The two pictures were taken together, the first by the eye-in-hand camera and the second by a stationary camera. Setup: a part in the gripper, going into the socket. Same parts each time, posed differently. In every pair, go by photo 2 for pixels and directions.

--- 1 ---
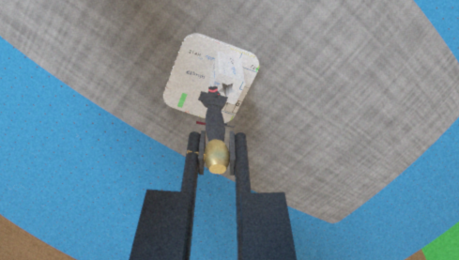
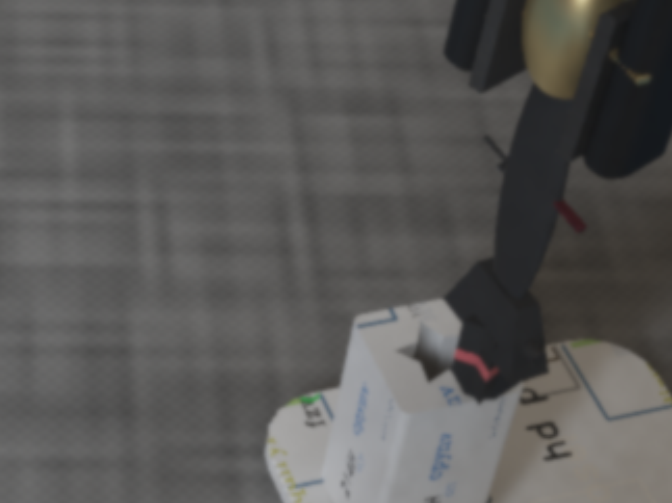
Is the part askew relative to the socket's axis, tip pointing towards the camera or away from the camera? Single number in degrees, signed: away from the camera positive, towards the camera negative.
-2
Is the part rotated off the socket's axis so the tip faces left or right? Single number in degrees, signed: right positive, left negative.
2
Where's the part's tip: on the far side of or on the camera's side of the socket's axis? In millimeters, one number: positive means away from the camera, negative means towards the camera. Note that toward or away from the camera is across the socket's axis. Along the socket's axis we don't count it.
-6
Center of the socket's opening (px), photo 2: (438, 352)

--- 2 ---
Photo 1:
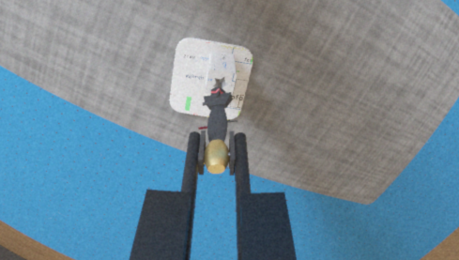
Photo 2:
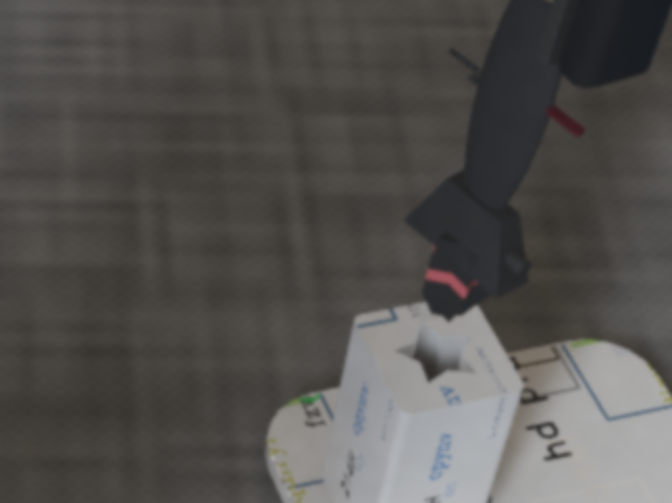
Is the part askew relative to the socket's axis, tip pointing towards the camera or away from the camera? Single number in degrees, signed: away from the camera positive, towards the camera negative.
-2
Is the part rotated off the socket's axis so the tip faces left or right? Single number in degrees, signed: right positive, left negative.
-2
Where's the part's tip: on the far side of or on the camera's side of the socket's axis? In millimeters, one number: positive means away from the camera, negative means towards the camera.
-3
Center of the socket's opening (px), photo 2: (438, 352)

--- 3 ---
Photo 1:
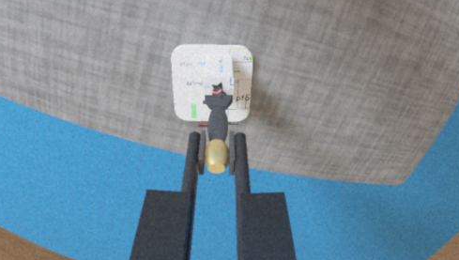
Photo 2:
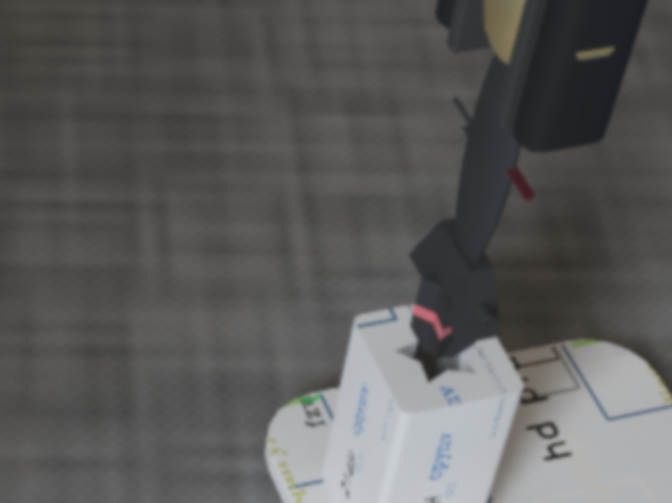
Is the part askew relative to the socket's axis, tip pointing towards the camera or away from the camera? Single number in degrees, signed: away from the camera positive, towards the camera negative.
0
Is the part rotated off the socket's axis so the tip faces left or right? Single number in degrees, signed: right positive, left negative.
0
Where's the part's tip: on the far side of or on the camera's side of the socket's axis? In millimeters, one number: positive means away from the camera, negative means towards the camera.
0
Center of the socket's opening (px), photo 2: (438, 352)

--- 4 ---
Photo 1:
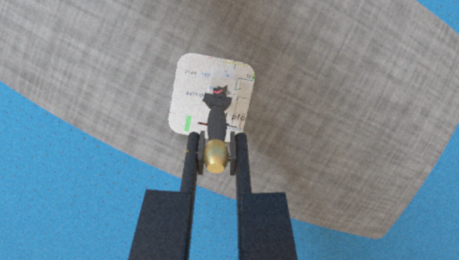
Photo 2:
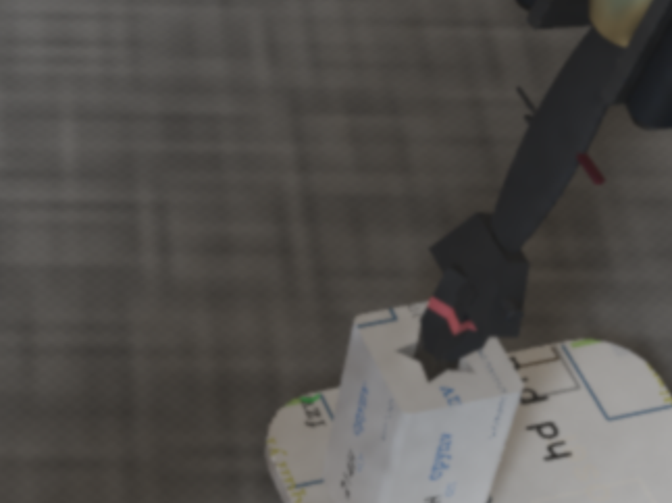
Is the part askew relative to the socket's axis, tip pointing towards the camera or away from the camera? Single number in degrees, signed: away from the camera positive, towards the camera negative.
-10
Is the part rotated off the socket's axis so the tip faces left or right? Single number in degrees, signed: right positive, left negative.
-11
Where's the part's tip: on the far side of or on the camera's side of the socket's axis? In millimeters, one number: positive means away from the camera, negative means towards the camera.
-4
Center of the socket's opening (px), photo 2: (438, 352)

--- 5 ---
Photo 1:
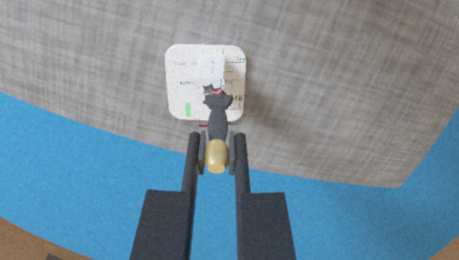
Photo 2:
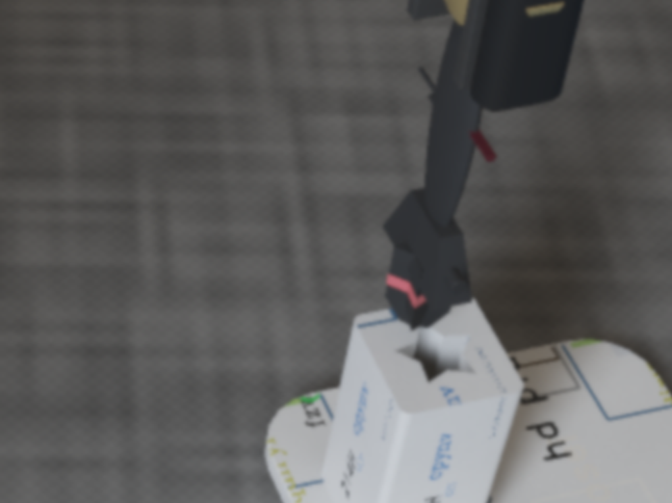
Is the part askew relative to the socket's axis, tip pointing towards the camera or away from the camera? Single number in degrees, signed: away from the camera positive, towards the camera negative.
-1
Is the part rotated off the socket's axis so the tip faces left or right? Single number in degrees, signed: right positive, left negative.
2
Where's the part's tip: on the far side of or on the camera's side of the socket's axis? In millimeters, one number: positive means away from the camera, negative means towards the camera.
5
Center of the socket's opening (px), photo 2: (438, 352)

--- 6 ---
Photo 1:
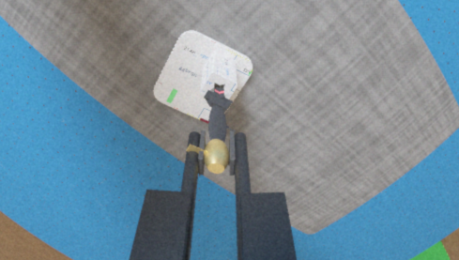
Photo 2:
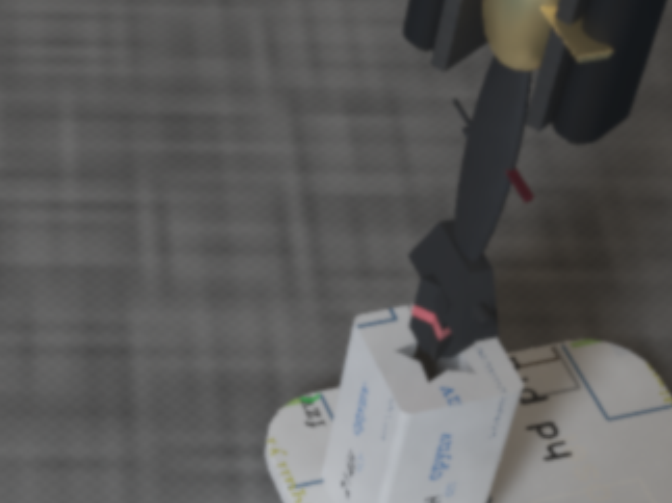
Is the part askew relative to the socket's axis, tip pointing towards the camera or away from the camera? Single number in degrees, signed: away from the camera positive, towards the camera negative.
0
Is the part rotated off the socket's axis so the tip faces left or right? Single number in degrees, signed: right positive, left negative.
0
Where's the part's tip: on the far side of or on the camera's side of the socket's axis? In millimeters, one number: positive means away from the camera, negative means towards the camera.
0
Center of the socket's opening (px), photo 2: (438, 352)
